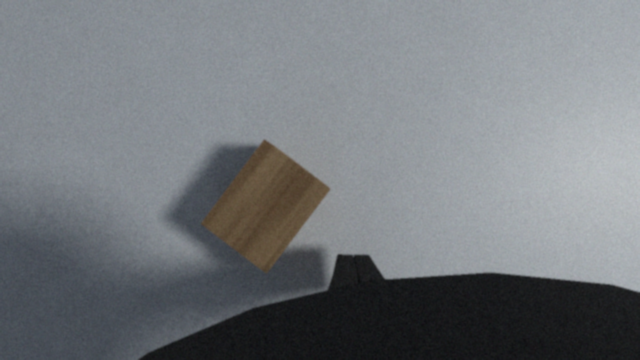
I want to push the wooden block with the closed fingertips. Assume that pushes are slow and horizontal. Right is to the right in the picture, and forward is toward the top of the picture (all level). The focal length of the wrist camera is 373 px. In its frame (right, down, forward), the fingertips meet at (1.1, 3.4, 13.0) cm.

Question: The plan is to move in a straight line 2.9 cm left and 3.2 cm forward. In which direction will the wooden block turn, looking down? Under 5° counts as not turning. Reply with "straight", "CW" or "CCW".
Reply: CCW
